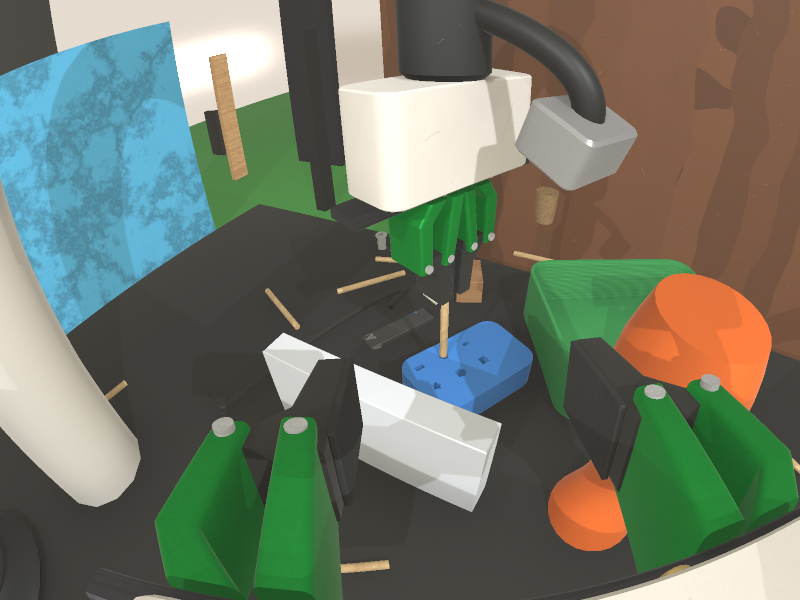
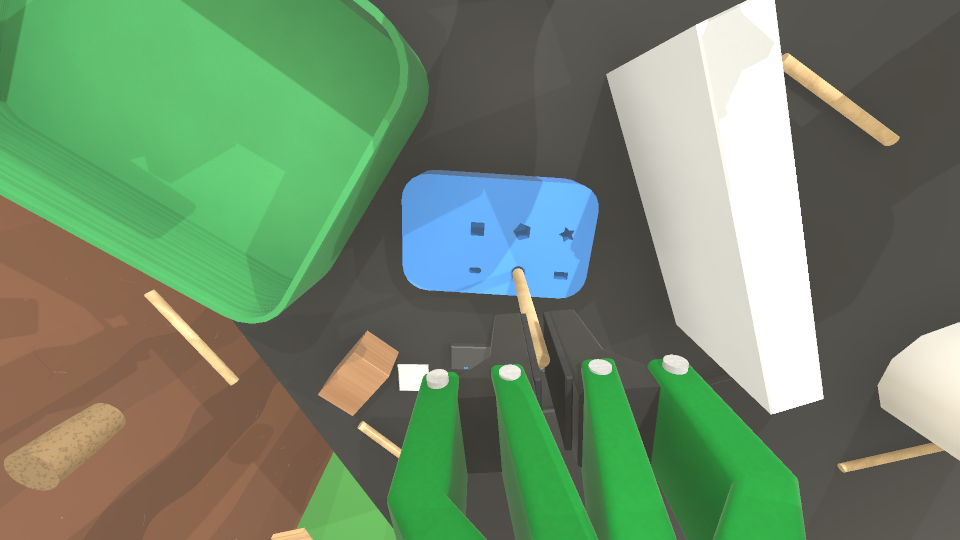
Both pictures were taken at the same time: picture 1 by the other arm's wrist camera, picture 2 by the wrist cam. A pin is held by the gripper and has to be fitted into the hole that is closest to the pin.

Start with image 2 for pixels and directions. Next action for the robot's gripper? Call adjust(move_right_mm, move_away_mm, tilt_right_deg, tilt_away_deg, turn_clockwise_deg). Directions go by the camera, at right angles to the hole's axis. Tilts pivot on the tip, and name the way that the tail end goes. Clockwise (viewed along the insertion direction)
adjust(0.0, -0.2, 0, 0, 0)
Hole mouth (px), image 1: (443, 355)
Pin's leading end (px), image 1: (443, 355)
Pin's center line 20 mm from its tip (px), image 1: (444, 333)
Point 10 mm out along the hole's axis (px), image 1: (443, 344)
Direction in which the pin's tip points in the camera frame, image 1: [0.05, 0.78, 0.62]
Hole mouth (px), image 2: (517, 273)
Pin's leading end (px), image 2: (517, 273)
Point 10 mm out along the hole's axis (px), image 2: (520, 281)
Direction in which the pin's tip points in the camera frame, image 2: [0.01, -0.35, 0.94]
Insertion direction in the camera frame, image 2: [0.01, -0.35, 0.94]
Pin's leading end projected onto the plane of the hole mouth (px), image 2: (517, 273)
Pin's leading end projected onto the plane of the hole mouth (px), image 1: (443, 355)

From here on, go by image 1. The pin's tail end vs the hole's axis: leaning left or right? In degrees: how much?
0°

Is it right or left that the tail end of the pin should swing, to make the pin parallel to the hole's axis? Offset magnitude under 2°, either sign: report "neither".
neither
